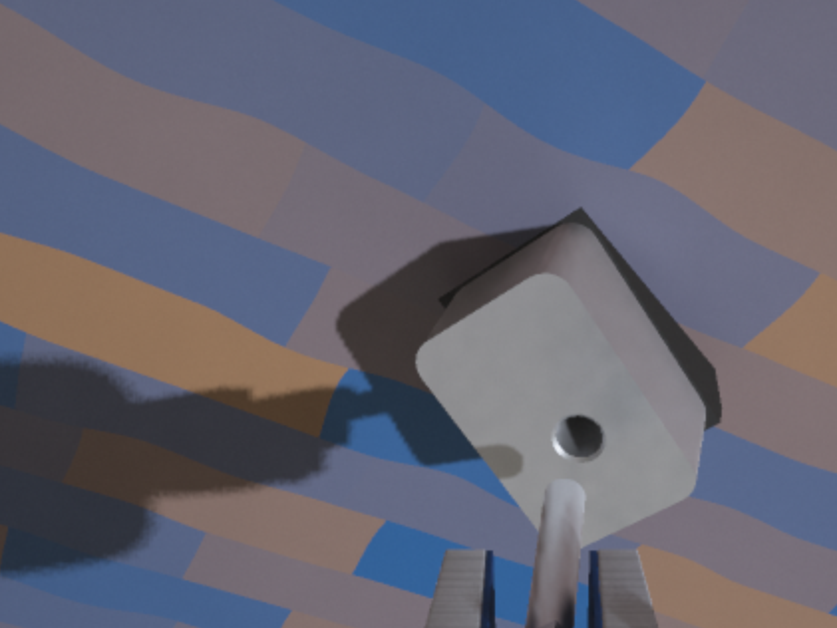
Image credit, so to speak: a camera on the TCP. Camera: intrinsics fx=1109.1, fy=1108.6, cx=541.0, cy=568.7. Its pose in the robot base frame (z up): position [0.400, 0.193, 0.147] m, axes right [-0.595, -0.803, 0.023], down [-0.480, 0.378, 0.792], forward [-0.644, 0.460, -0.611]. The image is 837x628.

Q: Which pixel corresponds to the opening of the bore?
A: (578, 438)

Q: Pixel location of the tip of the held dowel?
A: (564, 493)

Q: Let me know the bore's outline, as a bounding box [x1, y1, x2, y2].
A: [555, 417, 601, 459]

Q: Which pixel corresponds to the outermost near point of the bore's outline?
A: (585, 418)

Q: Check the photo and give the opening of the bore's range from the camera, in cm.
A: 16.9 cm

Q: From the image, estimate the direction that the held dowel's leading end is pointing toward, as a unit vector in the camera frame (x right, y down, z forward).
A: [0.08, -0.59, 0.81]

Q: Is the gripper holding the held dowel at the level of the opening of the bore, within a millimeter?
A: No

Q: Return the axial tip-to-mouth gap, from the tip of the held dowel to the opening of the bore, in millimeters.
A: 11

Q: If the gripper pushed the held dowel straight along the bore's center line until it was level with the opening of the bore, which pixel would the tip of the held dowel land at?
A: (577, 456)

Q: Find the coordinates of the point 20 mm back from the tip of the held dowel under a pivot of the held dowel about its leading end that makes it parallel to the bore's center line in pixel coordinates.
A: (538, 572)

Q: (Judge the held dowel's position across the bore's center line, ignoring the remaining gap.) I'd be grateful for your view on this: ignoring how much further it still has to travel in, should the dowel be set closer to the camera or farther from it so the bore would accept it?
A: closer

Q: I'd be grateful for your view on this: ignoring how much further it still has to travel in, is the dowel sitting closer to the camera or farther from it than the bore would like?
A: farther

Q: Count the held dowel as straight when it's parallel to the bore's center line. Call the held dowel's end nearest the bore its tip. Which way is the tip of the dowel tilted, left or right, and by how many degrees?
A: Left, 6.3 degrees

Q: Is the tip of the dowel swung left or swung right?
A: It's swung left.

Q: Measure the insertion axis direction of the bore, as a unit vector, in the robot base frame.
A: [-0.35, 0.00, -0.94]

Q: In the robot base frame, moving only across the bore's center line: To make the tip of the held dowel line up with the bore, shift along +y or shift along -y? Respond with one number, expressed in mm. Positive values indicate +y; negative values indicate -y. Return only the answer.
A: -2

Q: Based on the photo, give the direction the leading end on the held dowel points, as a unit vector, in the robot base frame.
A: [-0.28, 0.09, -0.95]
